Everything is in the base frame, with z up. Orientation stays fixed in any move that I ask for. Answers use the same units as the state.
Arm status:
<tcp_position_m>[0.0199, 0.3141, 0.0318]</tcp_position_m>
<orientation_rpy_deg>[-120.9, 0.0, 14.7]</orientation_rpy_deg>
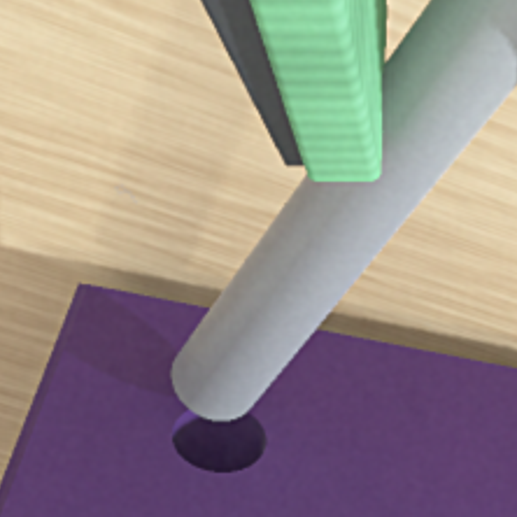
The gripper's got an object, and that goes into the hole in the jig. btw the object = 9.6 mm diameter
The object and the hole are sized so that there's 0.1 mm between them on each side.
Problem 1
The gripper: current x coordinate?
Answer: 0.0199 m
